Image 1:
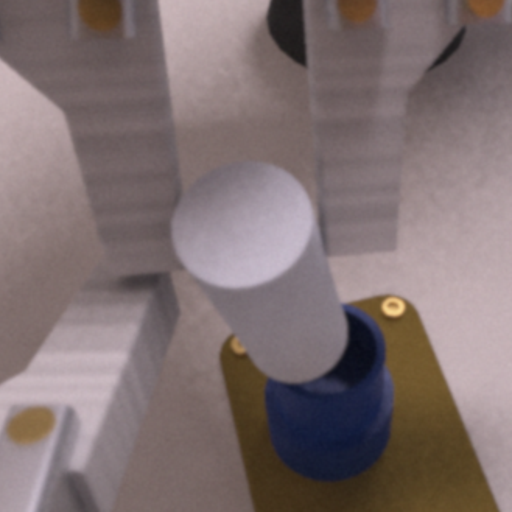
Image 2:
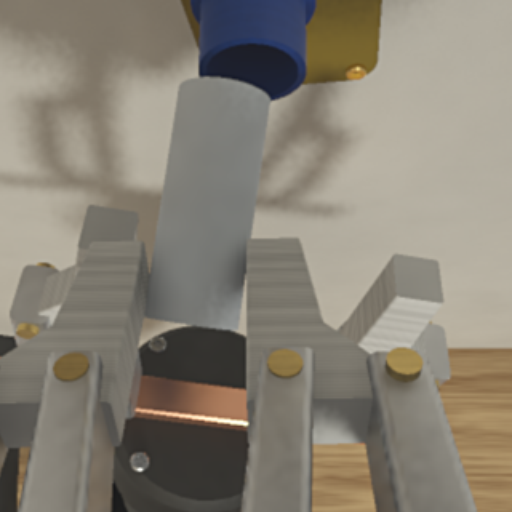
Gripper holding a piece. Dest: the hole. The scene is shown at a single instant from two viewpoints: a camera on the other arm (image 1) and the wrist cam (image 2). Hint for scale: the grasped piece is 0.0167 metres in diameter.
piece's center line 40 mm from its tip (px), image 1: (244, 227)
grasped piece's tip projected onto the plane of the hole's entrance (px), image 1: (298, 350)
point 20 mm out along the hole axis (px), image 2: (251, 171)
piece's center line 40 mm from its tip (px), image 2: (191, 316)
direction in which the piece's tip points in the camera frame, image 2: [0.14, -0.99, 0.08]

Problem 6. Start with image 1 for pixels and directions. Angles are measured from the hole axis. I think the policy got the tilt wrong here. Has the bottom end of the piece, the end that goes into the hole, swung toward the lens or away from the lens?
away

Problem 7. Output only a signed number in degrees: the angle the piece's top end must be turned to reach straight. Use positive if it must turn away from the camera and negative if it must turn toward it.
14
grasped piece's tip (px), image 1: (297, 333)

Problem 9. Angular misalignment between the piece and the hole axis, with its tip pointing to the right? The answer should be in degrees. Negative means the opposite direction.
7

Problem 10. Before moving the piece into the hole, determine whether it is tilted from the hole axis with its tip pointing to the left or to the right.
right
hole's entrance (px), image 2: (252, 73)
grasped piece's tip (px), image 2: (224, 95)
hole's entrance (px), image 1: (327, 349)
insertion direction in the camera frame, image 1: [-0.06, 0.60, 0.80]
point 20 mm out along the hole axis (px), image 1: (325, 278)
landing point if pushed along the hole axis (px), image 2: (225, 71)
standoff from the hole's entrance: 5.1 mm

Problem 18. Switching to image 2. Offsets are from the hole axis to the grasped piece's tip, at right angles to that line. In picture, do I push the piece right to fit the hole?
Yes
